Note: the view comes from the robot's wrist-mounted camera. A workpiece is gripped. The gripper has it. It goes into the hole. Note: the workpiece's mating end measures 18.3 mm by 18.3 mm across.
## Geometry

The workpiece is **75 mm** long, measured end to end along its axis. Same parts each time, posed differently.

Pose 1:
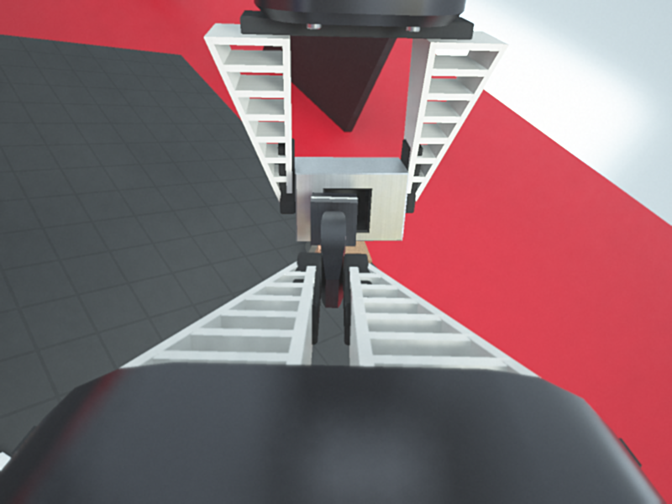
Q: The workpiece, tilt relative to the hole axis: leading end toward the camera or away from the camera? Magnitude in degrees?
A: away, 7°
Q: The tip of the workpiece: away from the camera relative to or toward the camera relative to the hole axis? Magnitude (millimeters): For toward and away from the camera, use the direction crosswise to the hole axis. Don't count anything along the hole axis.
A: toward, 2 mm
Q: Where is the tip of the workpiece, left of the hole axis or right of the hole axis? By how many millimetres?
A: left, 6 mm
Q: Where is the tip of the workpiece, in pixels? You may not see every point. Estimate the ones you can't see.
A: (333, 213)
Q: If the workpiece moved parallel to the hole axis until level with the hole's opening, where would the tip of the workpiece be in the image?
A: (333, 210)
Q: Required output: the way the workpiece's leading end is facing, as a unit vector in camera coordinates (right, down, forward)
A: [0.00, -0.37, 0.93]

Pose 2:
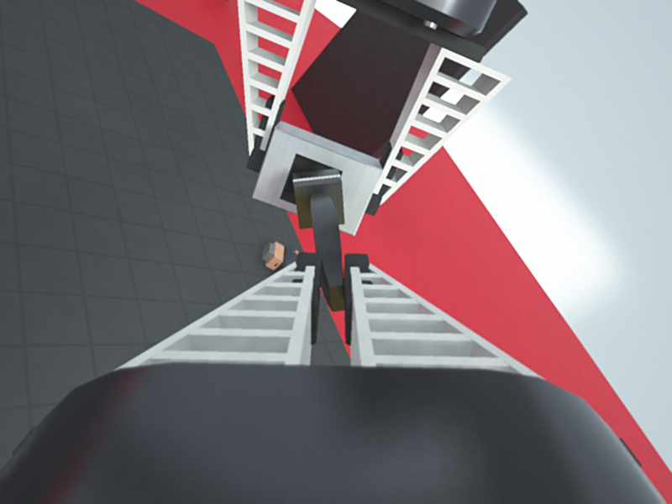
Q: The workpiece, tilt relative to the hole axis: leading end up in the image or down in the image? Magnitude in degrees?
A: up, 9°
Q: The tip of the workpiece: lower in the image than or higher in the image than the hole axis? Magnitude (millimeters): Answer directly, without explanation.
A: lower, 1 mm
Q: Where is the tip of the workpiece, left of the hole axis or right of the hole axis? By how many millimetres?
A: right, 3 mm
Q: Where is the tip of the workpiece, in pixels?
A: (317, 190)
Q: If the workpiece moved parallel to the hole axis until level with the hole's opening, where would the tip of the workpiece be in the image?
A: (317, 187)
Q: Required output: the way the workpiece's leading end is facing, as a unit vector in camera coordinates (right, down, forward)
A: [-0.11, -0.51, 0.85]
